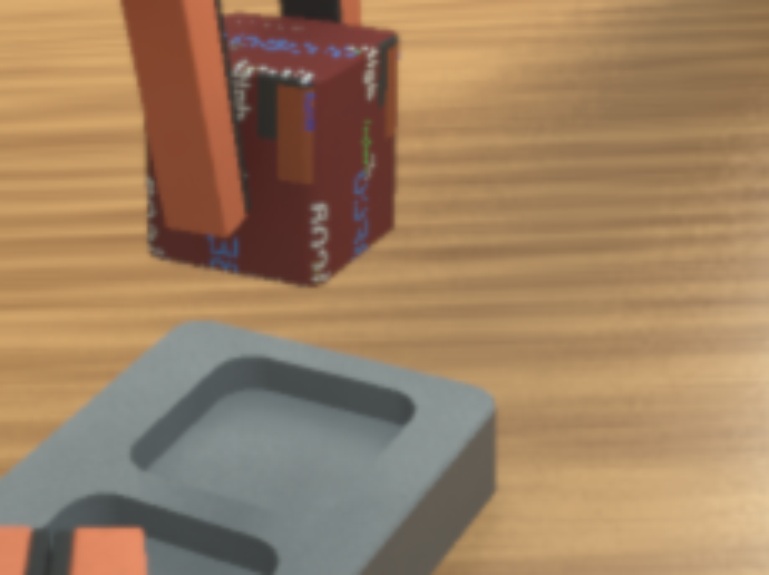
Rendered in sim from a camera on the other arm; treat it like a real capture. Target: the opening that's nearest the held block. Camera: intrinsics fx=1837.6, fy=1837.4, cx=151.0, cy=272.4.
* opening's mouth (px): (273, 430)
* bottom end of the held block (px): (272, 241)
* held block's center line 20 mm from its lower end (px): (272, 119)
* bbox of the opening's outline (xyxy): [112, 348, 430, 524]
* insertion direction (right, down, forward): [0.10, 0.87, 0.48]
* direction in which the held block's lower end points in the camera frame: [0.03, 0.93, 0.38]
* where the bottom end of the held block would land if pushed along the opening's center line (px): (287, 416)
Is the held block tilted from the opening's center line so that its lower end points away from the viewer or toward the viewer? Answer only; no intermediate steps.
toward
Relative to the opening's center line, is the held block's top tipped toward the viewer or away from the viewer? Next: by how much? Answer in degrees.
away, 7°
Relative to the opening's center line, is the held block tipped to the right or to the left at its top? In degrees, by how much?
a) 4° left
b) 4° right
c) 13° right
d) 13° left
b
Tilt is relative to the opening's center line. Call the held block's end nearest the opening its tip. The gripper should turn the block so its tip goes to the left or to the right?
So the tip goes to the right.
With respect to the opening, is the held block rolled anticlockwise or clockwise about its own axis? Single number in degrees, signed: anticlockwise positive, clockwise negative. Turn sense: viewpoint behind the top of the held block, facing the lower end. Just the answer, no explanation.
4
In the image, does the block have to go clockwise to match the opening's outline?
Yes.
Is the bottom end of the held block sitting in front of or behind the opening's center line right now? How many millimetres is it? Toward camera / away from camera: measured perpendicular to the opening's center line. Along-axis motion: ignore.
behind, 3.6 mm
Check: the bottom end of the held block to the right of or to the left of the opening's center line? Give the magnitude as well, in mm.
right, 2.5 mm
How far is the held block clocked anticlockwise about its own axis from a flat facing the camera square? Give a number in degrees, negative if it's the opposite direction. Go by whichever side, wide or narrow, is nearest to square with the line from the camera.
-27
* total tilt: 8°
